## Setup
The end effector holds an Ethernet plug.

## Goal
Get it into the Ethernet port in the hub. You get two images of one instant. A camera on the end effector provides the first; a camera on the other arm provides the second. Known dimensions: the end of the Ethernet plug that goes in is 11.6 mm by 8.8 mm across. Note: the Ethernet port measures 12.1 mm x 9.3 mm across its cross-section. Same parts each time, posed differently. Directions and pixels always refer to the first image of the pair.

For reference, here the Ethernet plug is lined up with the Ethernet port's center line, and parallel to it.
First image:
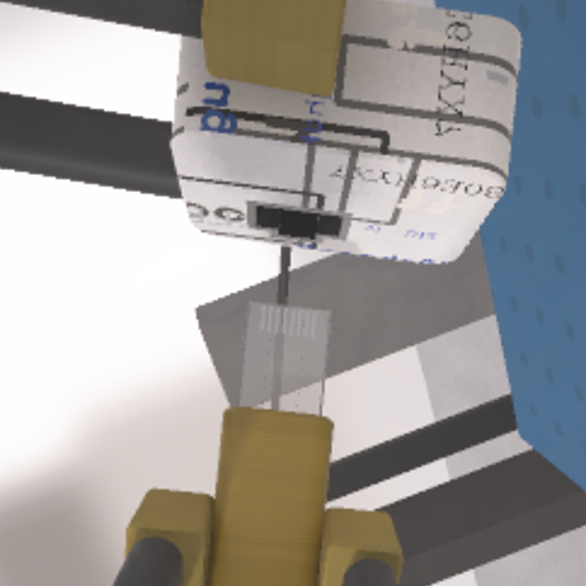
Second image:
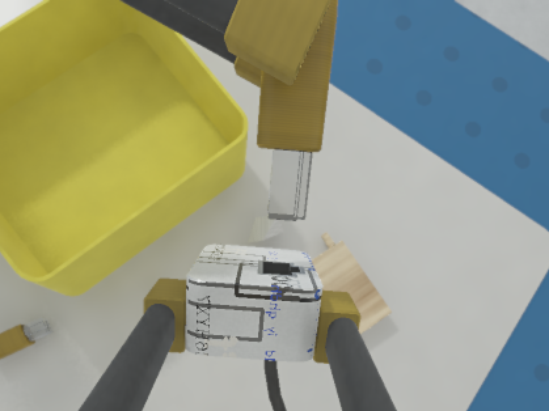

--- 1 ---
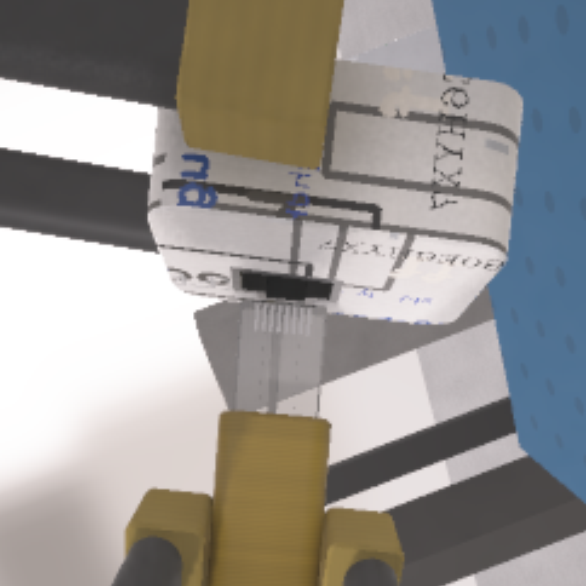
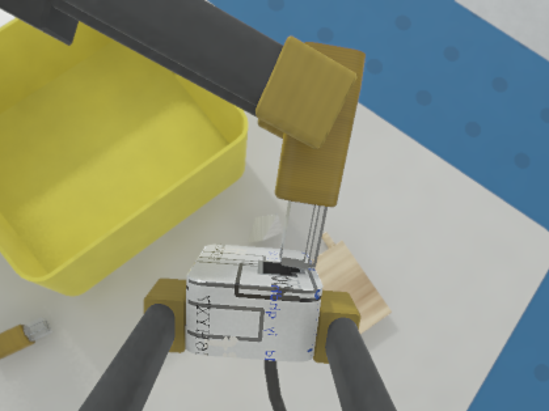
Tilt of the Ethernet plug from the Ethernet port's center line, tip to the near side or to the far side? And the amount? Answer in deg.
4 degrees to the near side

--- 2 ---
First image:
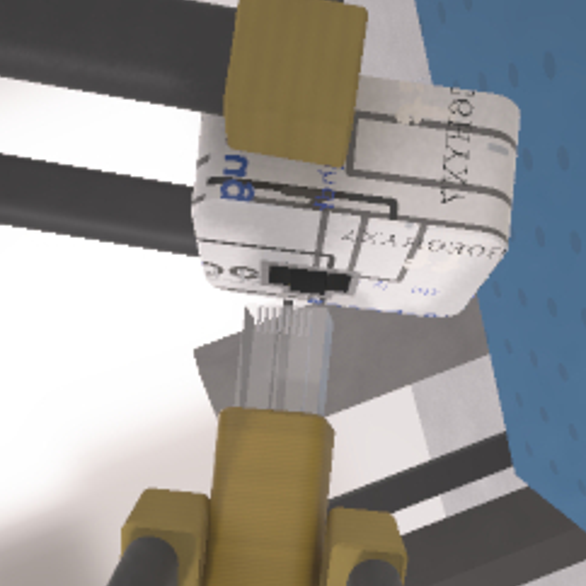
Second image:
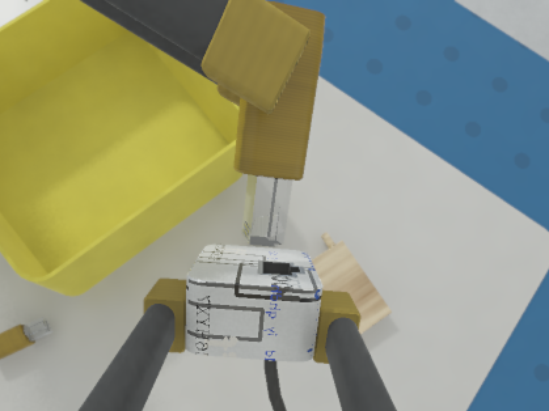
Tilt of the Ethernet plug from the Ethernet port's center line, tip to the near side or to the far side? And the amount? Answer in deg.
3 degrees to the near side
